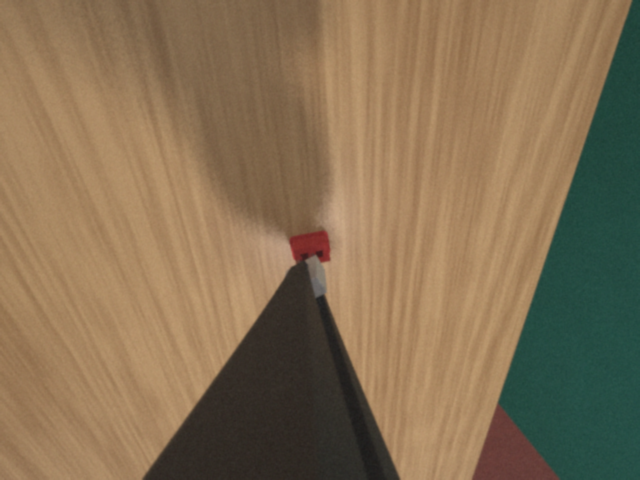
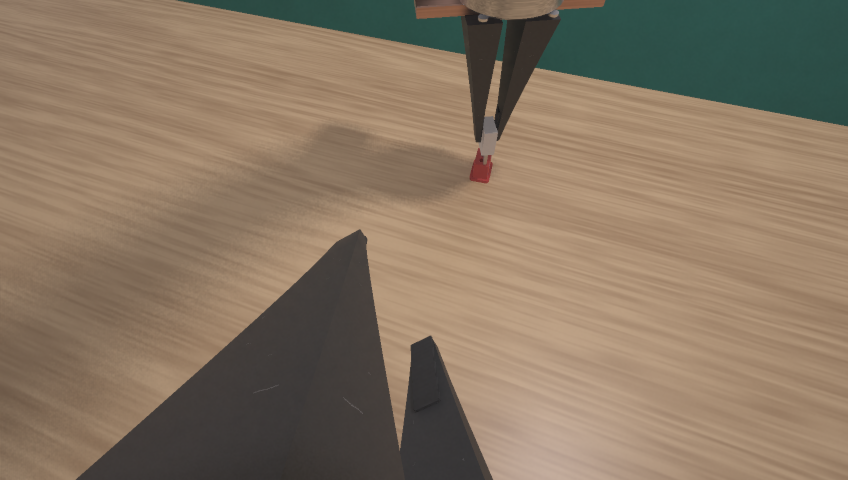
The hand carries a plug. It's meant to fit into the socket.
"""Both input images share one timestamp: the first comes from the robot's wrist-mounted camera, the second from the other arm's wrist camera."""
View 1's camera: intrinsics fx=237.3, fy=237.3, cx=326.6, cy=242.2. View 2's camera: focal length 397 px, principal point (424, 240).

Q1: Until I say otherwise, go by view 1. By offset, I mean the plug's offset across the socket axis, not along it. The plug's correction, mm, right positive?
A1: 4 mm

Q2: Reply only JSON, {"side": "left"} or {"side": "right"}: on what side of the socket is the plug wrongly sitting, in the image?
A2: {"side": "left"}

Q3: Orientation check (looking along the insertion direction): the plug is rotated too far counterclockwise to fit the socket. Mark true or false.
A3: True

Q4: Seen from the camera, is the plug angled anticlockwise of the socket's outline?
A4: Yes

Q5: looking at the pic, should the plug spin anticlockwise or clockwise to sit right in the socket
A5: clockwise
